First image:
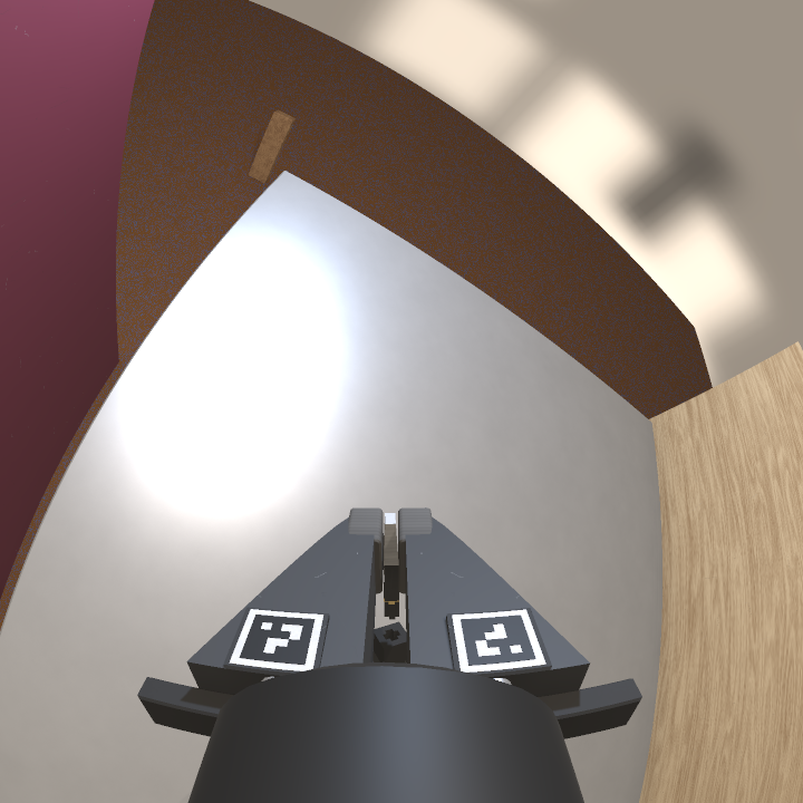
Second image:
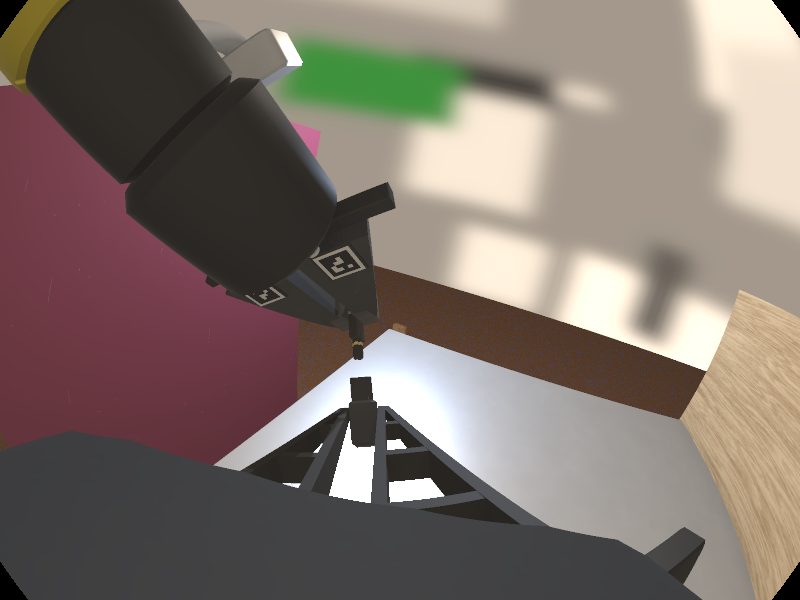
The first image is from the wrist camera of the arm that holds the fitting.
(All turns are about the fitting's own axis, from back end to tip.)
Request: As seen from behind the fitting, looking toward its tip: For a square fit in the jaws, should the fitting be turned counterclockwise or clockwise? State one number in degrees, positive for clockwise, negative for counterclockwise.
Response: 2
